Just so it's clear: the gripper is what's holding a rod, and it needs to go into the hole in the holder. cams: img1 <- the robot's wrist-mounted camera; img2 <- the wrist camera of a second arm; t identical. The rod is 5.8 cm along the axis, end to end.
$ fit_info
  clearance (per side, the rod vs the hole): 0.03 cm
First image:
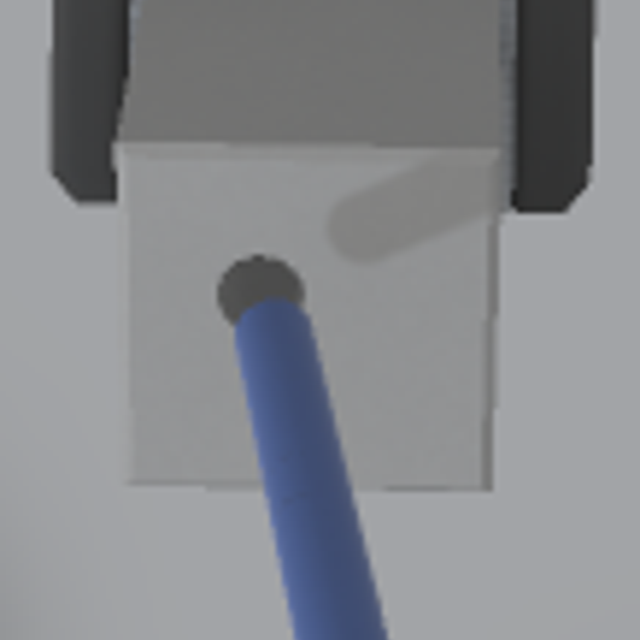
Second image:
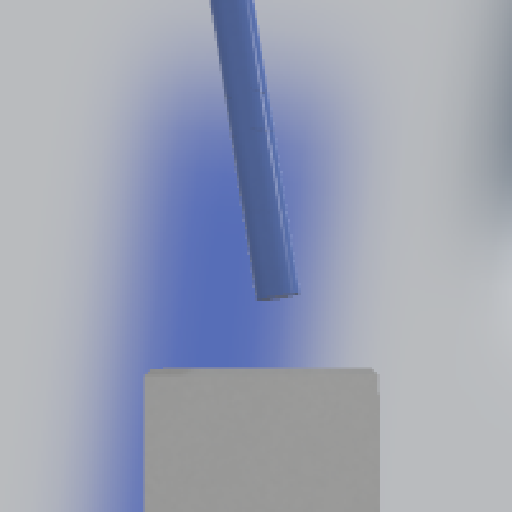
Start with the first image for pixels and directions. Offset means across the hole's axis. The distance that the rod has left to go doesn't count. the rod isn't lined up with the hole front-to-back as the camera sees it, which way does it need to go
back, away from the camera
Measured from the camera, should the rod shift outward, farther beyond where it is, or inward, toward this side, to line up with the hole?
Outward
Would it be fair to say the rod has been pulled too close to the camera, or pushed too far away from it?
pulled
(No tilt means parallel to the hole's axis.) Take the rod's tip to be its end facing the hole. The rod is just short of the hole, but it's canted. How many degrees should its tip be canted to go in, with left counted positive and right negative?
-9°
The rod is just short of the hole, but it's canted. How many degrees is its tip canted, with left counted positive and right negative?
+9°
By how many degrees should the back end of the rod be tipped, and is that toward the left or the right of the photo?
9°, toward the left.
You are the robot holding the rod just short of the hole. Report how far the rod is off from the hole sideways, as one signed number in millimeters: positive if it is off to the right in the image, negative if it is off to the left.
+0.9 mm
